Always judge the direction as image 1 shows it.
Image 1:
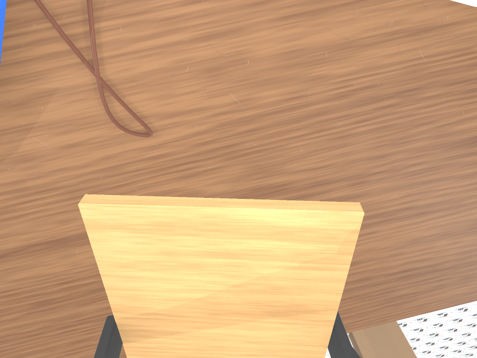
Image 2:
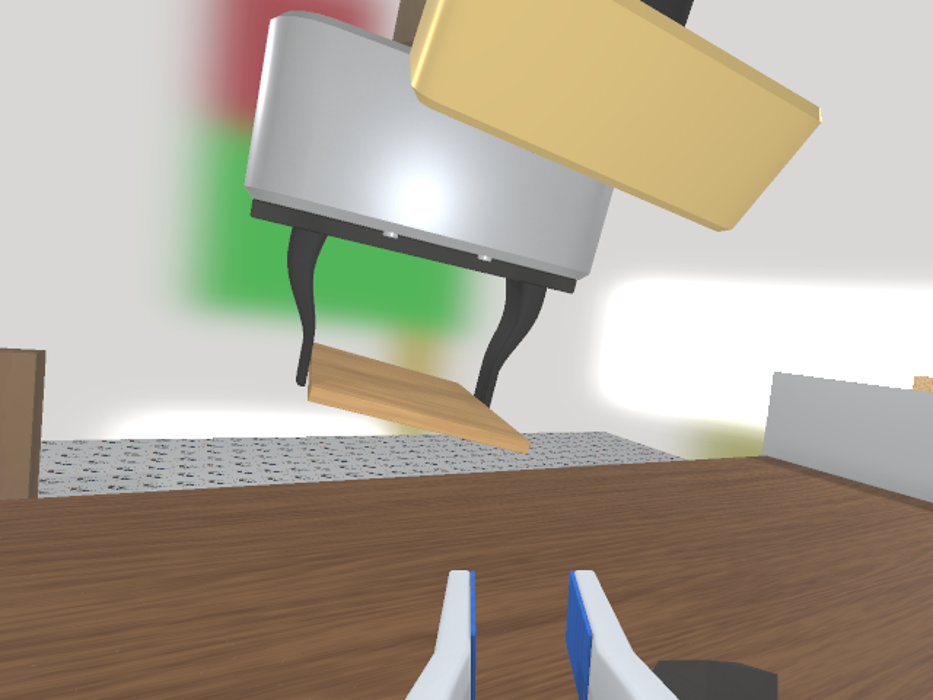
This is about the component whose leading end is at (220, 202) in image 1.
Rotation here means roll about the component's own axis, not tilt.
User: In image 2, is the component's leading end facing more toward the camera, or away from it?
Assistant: toward
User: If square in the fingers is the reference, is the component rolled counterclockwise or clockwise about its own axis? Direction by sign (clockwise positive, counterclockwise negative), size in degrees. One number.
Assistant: 6.4
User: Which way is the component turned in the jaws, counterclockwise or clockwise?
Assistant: clockwise
